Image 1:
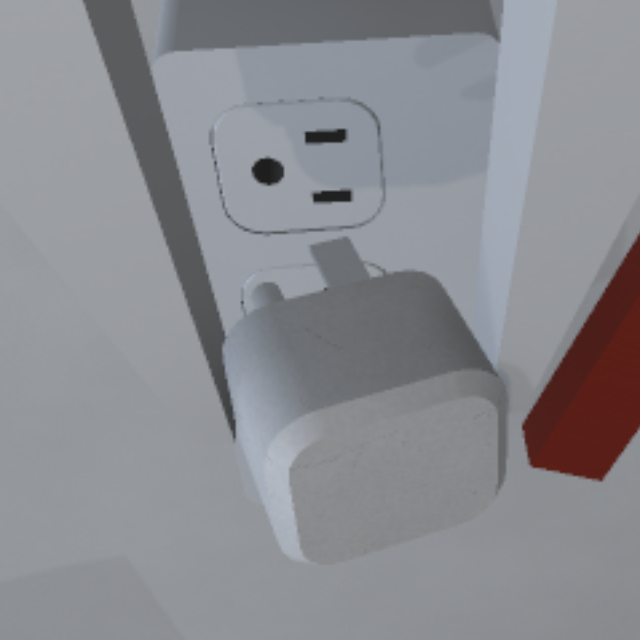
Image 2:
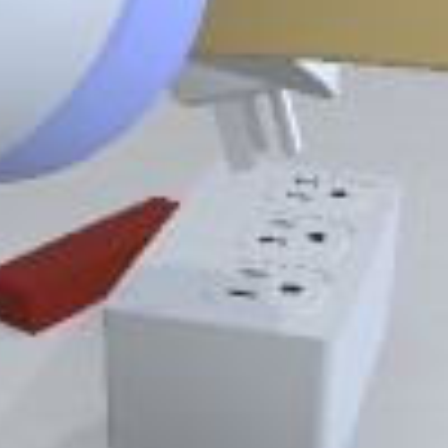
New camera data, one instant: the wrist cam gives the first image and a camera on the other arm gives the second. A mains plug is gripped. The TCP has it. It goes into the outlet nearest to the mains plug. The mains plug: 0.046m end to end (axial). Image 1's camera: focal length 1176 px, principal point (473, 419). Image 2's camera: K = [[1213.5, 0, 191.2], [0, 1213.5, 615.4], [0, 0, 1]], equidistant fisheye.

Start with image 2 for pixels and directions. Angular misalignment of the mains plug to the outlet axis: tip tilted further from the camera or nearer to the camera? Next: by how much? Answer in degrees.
Nearer, 3°
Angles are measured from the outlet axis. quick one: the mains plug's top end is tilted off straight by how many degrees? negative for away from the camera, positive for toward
-3°
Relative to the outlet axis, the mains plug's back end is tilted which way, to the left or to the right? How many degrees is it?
Left, 16°
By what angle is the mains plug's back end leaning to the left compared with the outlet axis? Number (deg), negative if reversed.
+16
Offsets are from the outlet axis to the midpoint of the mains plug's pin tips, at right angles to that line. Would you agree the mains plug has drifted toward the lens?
Yes
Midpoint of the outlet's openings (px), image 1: (300, 169)
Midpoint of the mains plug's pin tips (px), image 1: (301, 283)
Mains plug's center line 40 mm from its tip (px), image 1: (384, 454)
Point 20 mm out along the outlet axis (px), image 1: (302, 236)
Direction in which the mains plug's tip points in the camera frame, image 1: [-0.38, -0.66, 0.65]
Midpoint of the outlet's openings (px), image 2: (267, 285)
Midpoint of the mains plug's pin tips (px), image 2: (271, 157)
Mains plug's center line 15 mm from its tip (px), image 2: (255, 99)
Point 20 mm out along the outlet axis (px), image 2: (270, 213)
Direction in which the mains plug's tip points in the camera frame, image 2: [0.26, 0.77, 0.58]
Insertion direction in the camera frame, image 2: [0.00, 0.75, 0.66]
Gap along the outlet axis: 35.4 mm
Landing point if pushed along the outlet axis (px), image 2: (266, 289)
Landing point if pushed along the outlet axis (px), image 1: (298, 157)
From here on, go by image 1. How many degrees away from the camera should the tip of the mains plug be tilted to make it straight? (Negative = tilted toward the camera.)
-2°
